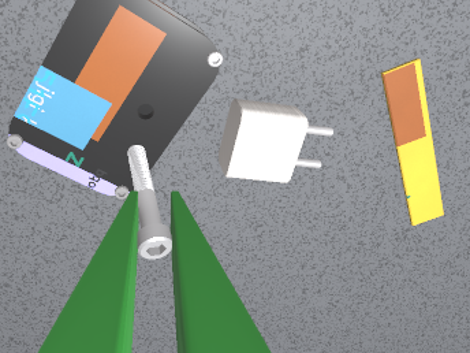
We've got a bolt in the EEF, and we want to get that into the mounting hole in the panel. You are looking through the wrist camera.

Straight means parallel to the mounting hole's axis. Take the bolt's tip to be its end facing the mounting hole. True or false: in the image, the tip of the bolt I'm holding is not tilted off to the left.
False
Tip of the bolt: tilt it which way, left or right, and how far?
7° to the right
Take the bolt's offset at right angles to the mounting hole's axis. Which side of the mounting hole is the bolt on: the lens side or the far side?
the lens side
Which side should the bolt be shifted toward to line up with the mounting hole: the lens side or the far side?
the far side
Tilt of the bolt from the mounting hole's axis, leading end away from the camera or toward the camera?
Toward
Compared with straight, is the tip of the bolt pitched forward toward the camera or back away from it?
The tip is pitched forward toward the camera.
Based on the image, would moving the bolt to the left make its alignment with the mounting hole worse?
Yes
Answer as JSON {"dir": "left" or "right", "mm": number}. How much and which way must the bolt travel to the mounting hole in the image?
{"dir": "right", "mm": 4.3}
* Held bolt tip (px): (136, 150)
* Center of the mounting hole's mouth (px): (145, 111)
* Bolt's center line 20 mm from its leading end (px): (145, 198)
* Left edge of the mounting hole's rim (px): (137, 112)
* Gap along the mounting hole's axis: 36.6 mm
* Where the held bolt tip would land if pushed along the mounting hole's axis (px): (135, 107)
